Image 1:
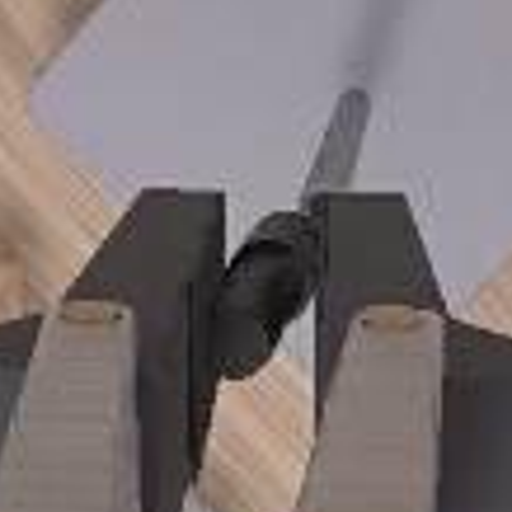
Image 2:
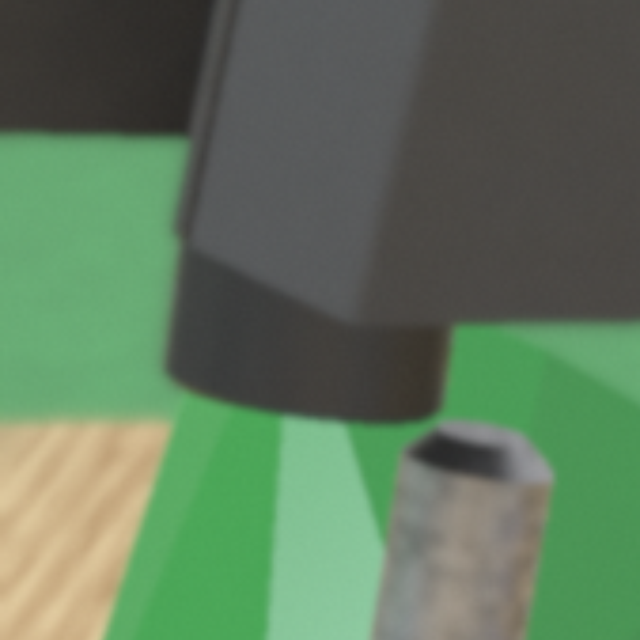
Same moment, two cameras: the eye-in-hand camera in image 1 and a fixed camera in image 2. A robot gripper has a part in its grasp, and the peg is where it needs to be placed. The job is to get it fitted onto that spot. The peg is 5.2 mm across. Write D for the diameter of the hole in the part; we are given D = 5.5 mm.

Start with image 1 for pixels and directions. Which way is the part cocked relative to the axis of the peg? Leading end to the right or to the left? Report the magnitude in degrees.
right, 3°

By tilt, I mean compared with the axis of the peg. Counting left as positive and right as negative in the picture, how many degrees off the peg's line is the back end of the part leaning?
3°

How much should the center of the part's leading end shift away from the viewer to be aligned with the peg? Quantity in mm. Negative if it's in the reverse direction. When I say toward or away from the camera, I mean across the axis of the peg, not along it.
-5.9
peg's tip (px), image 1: [321, 206]
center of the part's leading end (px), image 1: [288, 251]
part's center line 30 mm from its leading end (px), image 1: [239, 333]
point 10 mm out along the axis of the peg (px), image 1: [313, 230]
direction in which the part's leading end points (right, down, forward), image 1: [0.12, -0.27, 0.95]
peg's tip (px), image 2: [482, 432]
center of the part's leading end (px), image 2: [302, 396]
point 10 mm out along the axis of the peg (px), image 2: [531, 144]
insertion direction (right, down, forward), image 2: [-0.20, 0.95, 0.23]
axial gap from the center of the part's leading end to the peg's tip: 0.4 mm
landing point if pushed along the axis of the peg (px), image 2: [300, 407]
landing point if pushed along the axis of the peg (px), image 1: [288, 250]
